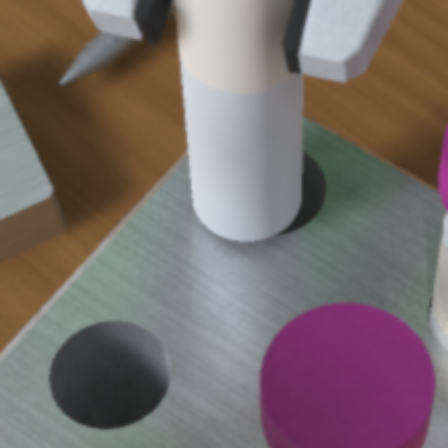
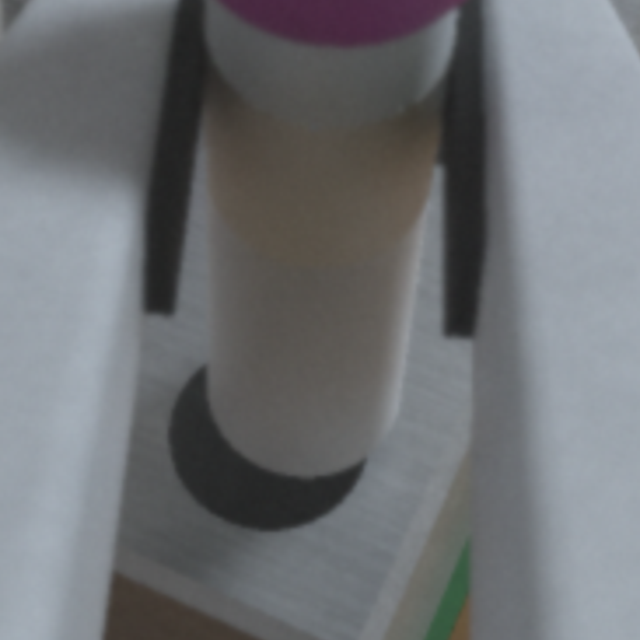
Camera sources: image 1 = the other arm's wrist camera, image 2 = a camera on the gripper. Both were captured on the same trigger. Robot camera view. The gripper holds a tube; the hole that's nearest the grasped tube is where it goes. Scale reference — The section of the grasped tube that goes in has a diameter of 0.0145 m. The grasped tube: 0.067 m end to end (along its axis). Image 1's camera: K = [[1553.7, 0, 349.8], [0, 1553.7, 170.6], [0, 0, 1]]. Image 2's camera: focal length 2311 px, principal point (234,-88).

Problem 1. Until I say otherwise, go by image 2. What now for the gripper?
Move the tube 2 mm left and 3 mm to the near side. Then push it straight in.
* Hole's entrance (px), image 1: (270,188)
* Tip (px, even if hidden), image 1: (247,199)
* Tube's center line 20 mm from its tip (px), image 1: (244,110)
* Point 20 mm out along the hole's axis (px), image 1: (269,98)
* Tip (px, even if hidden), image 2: (303,391)
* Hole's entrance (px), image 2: (269,434)
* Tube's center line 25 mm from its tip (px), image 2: (314,227)
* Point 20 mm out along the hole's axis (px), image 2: (274,310)
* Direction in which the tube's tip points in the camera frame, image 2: [-0.01, 0.61, 0.80]
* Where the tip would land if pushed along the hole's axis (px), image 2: (303,397)
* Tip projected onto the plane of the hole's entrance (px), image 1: (247,203)
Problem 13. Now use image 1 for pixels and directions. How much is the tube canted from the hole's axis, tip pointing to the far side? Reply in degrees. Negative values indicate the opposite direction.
0
